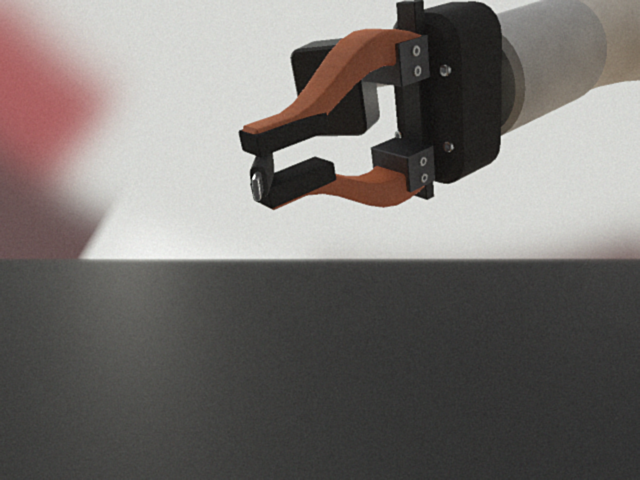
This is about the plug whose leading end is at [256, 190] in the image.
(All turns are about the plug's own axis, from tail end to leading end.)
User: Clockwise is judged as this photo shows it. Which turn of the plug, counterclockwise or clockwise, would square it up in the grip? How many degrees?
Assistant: 4.7° counterclockwise
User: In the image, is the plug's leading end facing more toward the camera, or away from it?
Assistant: toward
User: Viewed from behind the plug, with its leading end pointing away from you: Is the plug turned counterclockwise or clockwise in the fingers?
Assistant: counterclockwise
